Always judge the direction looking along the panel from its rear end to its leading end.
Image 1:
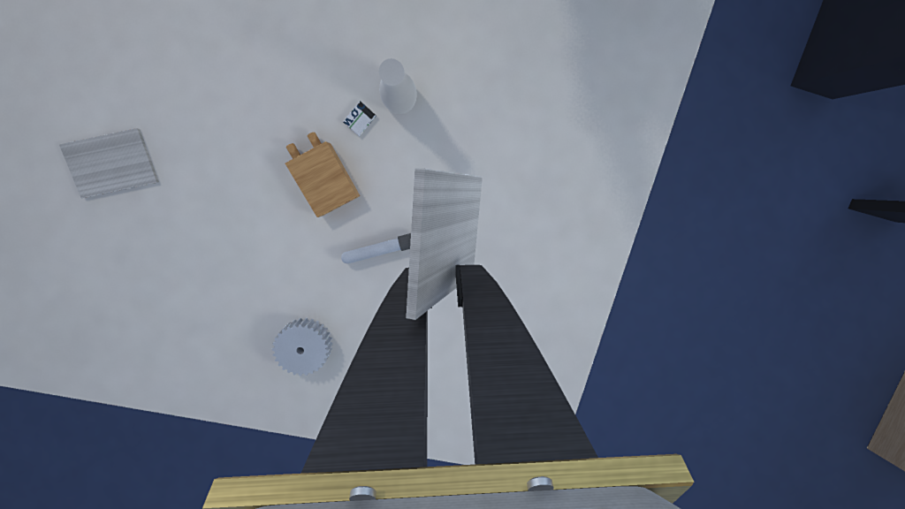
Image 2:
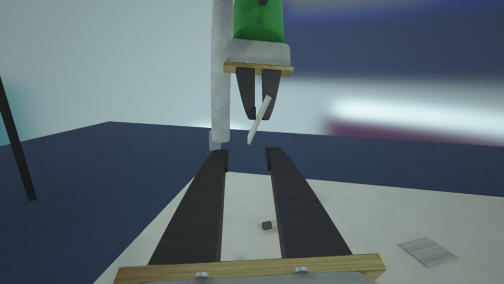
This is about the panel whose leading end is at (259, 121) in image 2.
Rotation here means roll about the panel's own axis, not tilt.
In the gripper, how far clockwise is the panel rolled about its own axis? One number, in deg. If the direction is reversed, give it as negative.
-20.8
